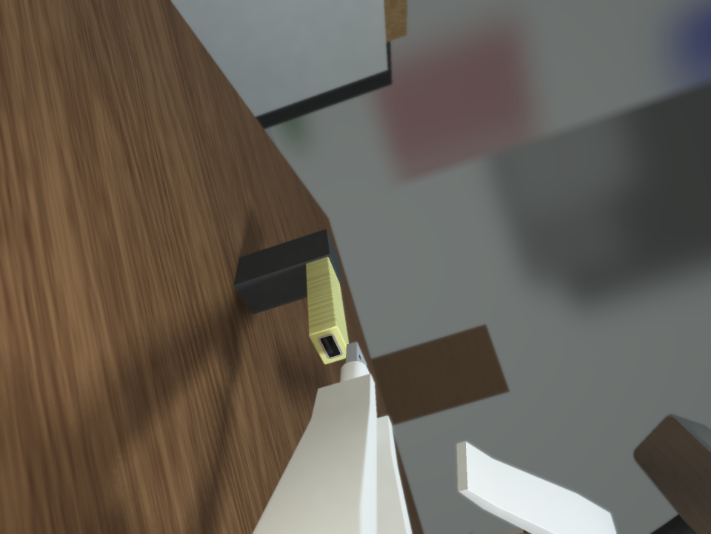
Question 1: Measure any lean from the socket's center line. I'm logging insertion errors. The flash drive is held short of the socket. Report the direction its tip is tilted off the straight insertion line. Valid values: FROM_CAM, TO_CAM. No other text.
FROM_CAM
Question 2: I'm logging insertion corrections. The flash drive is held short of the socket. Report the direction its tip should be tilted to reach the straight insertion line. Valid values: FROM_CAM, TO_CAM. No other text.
TO_CAM
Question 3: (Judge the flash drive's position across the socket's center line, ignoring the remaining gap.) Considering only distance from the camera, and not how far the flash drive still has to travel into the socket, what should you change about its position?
Move it farther from the camera
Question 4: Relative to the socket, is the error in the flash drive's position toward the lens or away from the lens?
Toward the lens
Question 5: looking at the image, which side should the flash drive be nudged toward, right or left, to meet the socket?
left
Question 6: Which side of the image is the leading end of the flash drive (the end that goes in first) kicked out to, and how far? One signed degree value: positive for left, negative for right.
-7°
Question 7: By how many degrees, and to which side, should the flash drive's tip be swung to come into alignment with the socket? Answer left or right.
7 degrees, left
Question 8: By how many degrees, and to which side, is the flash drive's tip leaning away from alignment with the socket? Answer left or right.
7 degrees, right
